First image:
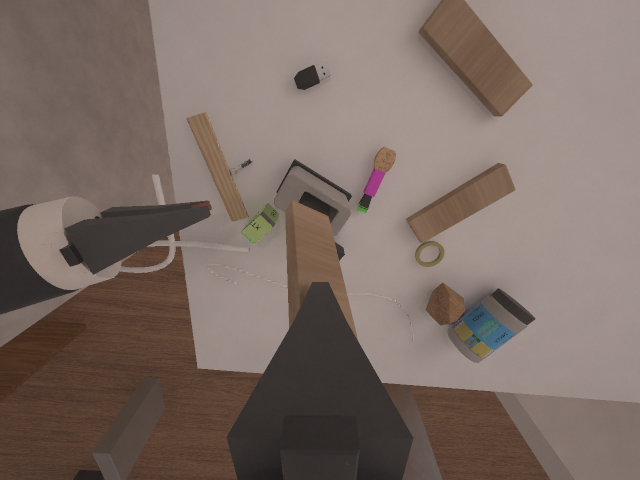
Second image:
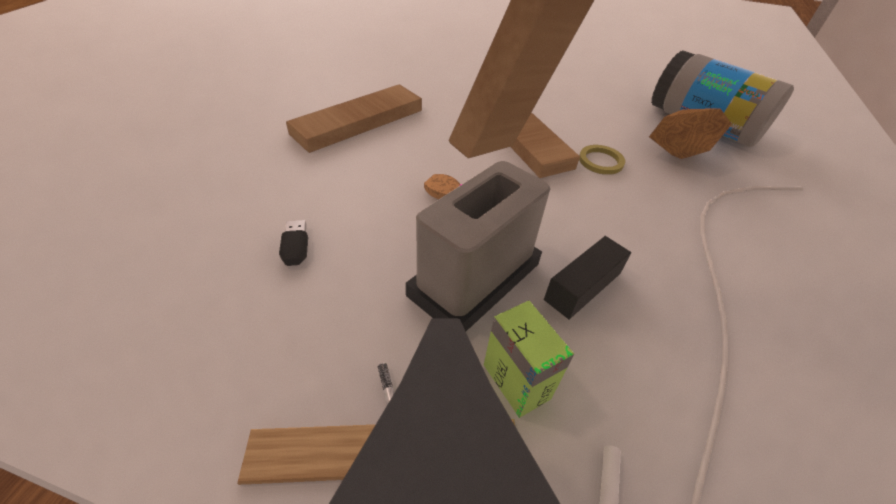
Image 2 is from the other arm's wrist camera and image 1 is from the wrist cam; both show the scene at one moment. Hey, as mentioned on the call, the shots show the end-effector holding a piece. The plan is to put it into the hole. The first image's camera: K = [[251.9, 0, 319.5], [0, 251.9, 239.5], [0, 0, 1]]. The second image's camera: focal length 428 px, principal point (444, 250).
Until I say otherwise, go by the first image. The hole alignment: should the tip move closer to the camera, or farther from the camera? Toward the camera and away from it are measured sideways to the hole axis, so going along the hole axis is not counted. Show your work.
The first image: tip at (307, 213), hole at (317, 207)
The second image: tip at (481, 145), hole at (488, 194)
Let g be the gap along the axis, d the offset away from the first image's camera, and s the offset to the right in the first image
s ≈ -9.0 mm
In the first image it looks 4.7 mm out along the axis: 0.3 g + 0.95 d + 0.06 s = 4.7
In the second image it looks 20.5 mm out along the axis: 0.78 g - 0.09 d + 0.61 s = 20.5
Solving: g = 32.8 mm, d = -4.8 mm
Answer: Farther
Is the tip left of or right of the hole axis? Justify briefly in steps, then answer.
Tip at (307, 213), hole at (317, 207)
Gap along the axis ≈ 32.7 mm
Pushed straight in, it lands at (308, 202)
Its miss has a component of 9.5 px left
Scale that way ≈ 1.06 px/mm
Offset = 9.5 / 1.06 = 9.0 mm
Answer: Left
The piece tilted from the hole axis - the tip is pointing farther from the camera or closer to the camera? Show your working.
If it were straight, the piece would be seen about 19° from end-on
It's seen about 37° from end-on
Its tail end leans 37 - 19 = 18° farther from the camera, so its tip points closer to the camera
Answer: Closer
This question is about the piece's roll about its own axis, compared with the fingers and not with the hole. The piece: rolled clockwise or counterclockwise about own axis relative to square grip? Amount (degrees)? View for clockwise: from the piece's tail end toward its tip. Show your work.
Across its tip, its midline runs from (289, 205) to (323, 220)
Square in the fingers, that would run from (287, 214) to (326, 212)
So it's rolled about 30° clockwise
Answer: Clockwise, 30°
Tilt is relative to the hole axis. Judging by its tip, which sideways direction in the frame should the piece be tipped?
Right
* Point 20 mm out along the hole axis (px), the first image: (317, 214)
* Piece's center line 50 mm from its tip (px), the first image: (313, 257)
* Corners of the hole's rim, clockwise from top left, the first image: (304, 190), (338, 211), (330, 224), (296, 204)
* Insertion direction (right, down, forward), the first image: [0.00, -0.42, 0.91]
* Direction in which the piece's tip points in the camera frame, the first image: [-0.12, -0.68, 0.73]
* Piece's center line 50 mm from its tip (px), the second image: (539, 30)
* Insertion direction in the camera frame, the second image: [-0.04, 0.69, 0.72]
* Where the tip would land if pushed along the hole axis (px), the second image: (474, 202)
